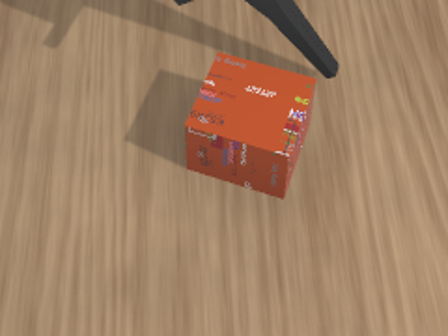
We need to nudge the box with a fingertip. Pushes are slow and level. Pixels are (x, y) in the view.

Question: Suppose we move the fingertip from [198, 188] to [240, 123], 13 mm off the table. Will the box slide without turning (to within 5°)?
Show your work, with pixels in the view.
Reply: In the view, it goes mostly up.
The center of mass is at [250, 124]. Projected to the push's height, it's at [249, 134].
The push's line passes left of the center of mass.
Pushing up, left of the center of mass, turns it clockwise.
Answer: No
